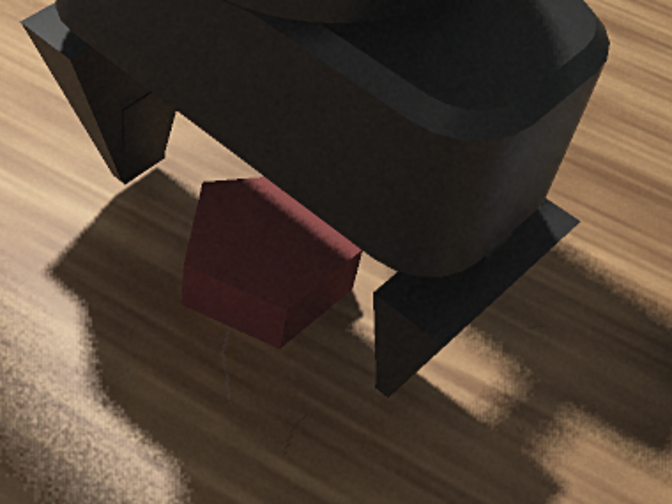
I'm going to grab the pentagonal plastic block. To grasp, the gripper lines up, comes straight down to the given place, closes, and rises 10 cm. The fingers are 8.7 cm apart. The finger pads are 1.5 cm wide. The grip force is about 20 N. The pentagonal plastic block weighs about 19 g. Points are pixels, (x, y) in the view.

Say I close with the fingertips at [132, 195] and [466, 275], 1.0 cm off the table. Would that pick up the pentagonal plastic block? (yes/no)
yes
